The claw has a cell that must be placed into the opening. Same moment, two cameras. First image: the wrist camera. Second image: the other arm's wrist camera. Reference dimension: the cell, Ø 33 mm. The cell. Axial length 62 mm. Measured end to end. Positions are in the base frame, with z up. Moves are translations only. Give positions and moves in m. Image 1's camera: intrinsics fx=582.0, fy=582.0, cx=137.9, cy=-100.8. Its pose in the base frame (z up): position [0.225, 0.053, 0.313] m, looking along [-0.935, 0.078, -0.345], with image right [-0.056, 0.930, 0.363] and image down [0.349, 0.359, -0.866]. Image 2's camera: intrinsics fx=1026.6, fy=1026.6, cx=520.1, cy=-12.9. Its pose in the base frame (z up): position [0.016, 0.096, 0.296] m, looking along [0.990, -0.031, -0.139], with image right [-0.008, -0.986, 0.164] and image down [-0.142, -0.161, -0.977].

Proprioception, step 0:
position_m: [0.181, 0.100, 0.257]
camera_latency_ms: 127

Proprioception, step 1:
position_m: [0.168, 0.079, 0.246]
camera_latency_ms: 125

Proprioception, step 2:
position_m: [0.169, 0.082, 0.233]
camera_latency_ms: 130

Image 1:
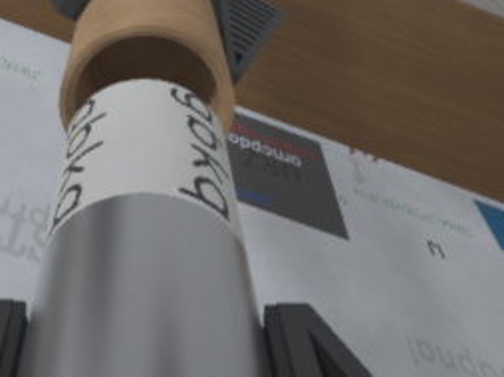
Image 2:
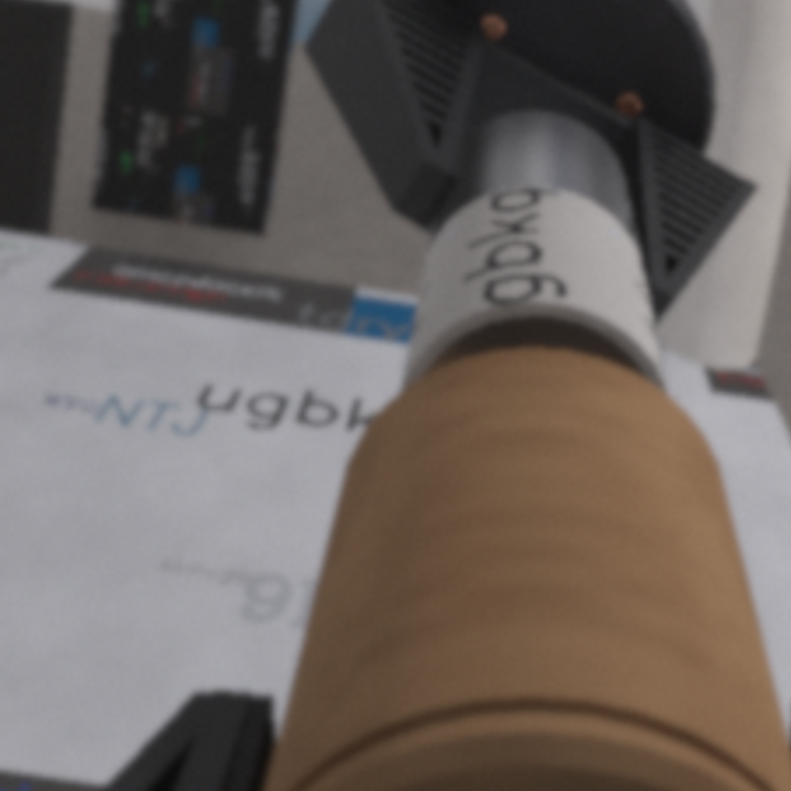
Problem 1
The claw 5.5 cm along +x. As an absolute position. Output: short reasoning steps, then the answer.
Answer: Now at [0.169, 0.082, 0.233]
Move by [0.055, 0.000, 0.000]
x: 0.169 + 0.055 = 0.224
y: 0.082 + 0.000 = 0.082
z: 0.233 + 0.000 = 0.233
=> [0.224, 0.082, 0.233]

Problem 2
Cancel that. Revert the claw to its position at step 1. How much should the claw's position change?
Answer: [-0.001, -0.003, 0.013]
